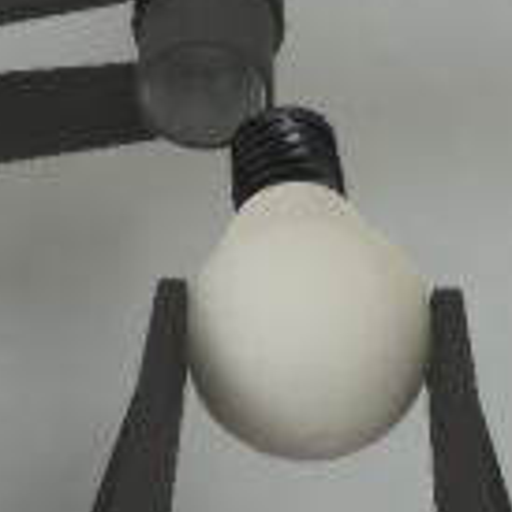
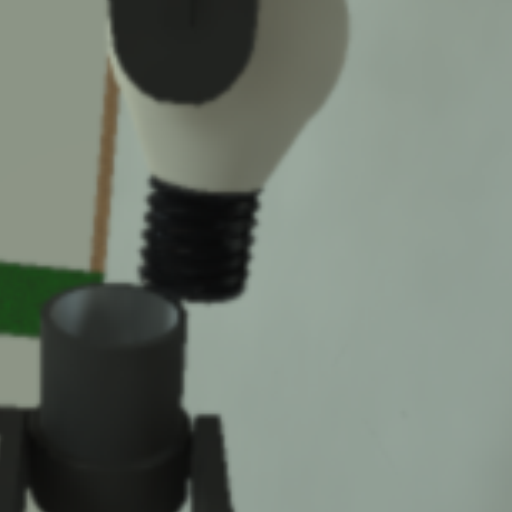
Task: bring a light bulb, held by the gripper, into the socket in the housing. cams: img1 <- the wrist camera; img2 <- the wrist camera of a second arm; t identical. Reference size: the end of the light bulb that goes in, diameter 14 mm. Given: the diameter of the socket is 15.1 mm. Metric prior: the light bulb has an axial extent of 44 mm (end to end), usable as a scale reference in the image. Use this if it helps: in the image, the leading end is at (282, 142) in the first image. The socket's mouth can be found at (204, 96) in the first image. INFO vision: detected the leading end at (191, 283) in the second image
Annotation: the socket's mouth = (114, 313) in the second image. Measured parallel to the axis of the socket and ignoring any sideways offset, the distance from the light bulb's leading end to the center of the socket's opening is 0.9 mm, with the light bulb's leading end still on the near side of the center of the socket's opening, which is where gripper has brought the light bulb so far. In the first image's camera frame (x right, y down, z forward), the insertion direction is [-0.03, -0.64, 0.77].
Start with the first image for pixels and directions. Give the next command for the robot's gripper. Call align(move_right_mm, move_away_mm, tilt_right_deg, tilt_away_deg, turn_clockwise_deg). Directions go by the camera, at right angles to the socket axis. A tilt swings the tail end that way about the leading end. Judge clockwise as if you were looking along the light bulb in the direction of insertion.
align(-9.8, -6.6, -5, -3, 0)
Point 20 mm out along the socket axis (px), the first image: (198, 206)
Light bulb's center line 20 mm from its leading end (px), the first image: (298, 261)
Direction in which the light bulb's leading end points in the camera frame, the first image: [-0.10, -0.68, 0.73]
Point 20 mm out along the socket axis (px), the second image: (119, 150)
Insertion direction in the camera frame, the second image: [-0.02, 0.90, 0.43]
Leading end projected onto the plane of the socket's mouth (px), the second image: (191, 290)
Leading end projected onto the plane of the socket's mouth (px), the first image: (282, 138)
